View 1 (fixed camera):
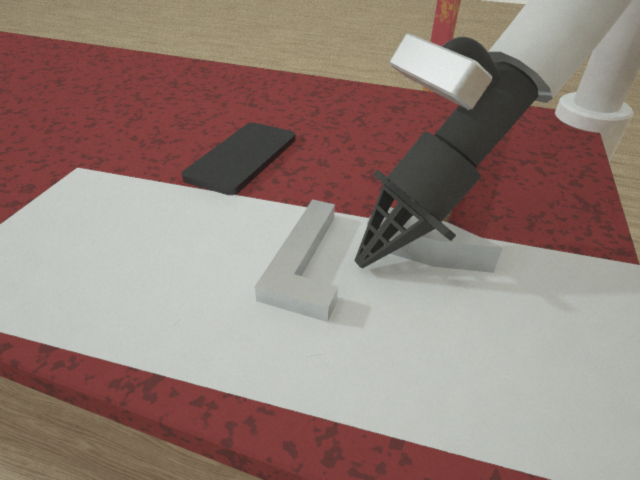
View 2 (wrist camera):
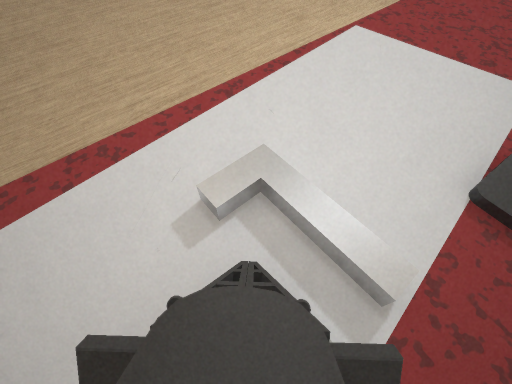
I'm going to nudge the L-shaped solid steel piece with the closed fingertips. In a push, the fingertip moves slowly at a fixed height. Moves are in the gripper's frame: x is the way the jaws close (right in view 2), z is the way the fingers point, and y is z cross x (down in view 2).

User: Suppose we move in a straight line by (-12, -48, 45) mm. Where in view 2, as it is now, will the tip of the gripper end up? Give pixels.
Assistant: (236, 173)

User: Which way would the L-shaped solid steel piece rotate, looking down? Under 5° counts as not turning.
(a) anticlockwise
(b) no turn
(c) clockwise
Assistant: c

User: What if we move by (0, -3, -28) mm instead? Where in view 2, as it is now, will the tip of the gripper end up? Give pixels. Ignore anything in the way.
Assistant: (245, 285)
